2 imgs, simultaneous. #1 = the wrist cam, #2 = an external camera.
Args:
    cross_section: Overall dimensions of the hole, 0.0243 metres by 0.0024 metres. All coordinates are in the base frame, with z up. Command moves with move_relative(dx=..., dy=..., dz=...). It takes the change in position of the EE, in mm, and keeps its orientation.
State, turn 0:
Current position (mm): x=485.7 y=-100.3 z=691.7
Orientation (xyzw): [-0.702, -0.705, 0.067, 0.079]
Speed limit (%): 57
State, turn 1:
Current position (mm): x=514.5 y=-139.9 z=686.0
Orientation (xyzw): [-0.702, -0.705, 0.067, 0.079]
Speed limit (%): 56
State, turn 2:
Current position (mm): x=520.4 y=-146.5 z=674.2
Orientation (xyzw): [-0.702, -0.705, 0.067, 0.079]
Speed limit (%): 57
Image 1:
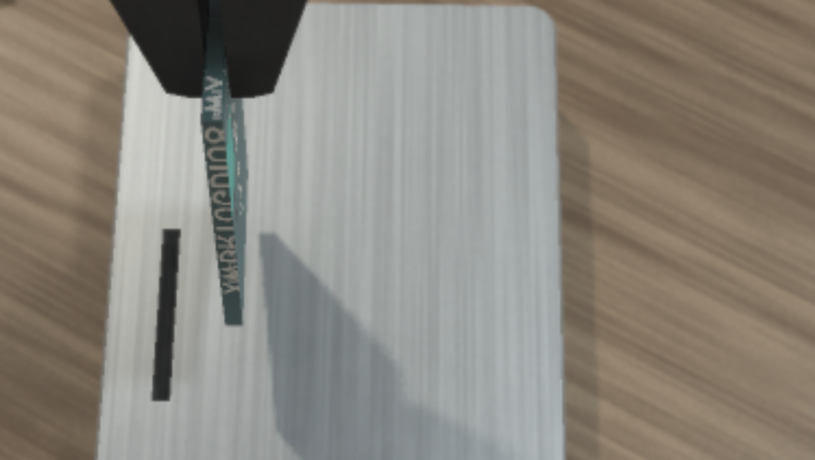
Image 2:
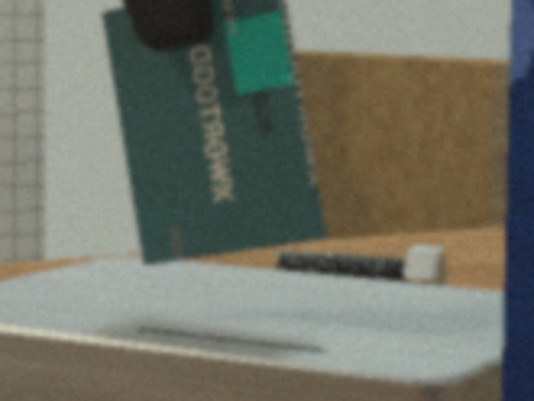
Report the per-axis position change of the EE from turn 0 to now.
x=34.7 y=-46.2 z=-17.5
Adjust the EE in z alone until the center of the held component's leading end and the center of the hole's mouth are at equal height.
move_relative(dx=0.0, dy=0.0, dz=-8.6)
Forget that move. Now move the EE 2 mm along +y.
move_relative(dx=0.0, dy=2.0, dz=0.0)
